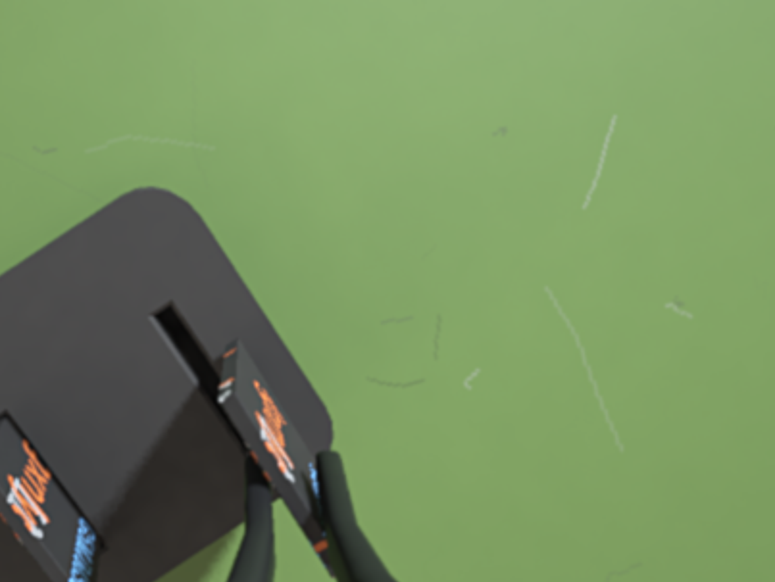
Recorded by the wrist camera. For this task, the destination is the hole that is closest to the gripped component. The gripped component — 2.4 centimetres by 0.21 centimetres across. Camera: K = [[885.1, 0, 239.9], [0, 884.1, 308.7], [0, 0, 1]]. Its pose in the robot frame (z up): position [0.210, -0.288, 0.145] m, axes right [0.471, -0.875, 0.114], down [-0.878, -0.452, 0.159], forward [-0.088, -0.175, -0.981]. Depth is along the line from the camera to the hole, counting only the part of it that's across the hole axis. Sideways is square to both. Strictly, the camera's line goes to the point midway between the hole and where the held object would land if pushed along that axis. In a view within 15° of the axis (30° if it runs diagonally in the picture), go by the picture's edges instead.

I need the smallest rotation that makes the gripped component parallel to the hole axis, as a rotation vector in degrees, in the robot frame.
[6, 3, 0]
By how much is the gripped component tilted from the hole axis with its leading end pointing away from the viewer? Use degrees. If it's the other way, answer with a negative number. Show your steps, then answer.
If it were straight, the gripped component would be seen about 18° from end-on
It's seen about 15° from end-on
Its back end leans 18 - 15 = 3° toward the viewer, so its leading end points away from the viewer
Answer: 3
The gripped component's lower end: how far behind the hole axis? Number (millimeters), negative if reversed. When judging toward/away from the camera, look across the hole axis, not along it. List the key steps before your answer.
Leading end at (275, 410), hole at (209, 380)
Gap along the axis ≈ 2.1 mm
Pushed straight in, it lands at (273, 406)
Its miss has a component of 49.8 px away from the viewer
Scale that way ≈ 6.56 px/mm
Offset = 49.8 / 6.56 = 7.6 mm
Answer: 7.6
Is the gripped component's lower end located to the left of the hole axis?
no
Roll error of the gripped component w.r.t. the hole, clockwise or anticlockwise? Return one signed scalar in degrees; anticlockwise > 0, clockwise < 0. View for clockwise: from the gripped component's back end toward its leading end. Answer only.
-1
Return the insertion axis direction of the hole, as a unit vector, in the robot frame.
[0.00, 0.00, -1.00]
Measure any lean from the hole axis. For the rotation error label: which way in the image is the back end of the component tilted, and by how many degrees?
Left, 6°
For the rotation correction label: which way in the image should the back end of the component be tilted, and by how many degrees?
Right, 6°
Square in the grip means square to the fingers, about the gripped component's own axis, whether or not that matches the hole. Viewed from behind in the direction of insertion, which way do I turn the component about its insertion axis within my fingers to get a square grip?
Clockwise
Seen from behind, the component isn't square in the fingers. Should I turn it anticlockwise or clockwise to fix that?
clockwise
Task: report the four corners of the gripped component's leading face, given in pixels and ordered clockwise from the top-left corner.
(225, 344), (238, 337), (323, 474), (311, 481)
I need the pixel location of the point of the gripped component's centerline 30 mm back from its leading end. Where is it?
(283, 481)
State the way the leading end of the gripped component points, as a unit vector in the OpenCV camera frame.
[0.01, -0.15, 0.99]
